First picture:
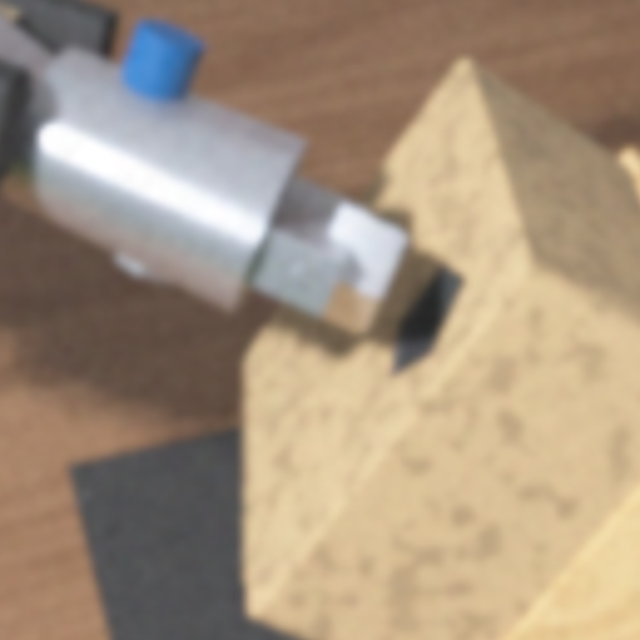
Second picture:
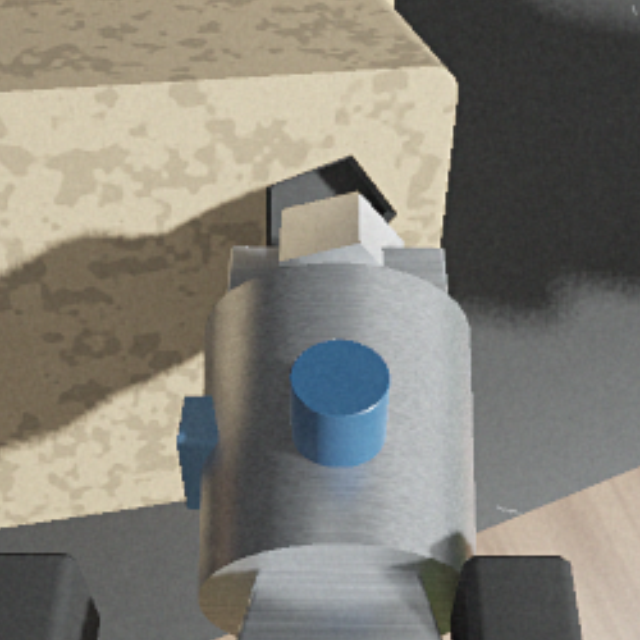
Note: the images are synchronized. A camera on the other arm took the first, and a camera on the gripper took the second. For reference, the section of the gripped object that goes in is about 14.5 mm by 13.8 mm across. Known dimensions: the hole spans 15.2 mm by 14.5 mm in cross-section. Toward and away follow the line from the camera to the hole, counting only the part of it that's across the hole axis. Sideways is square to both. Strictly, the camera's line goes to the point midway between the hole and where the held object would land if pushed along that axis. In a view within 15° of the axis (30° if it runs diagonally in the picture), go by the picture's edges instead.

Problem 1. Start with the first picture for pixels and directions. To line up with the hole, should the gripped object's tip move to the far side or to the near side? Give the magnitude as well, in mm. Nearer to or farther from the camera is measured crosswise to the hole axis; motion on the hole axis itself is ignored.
0.2 mm to the far side

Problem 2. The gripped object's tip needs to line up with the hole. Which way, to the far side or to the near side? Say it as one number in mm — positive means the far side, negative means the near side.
0.2

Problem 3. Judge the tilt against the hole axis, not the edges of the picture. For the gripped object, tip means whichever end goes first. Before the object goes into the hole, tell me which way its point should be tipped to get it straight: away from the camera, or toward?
Away

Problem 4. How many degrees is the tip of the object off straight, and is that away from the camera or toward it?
17.1°, toward the camera
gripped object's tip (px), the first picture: (388, 280)
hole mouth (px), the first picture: (425, 319)
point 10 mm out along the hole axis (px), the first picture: (359, 281)
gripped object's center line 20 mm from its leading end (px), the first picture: (238, 212)
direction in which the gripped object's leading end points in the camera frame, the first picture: [0.90, 0.39, 0.18]
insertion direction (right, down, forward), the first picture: [0.78, 0.42, 0.46]
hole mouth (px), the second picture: (325, 220)
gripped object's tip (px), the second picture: (336, 237)
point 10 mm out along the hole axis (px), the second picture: (347, 264)
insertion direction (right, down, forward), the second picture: [-0.25, -0.54, 0.80]
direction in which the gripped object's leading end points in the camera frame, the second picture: [0.00, -0.71, 0.70]
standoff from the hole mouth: 6.9 mm
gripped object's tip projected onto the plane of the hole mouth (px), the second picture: (322, 207)
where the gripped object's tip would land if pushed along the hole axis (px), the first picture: (433, 306)
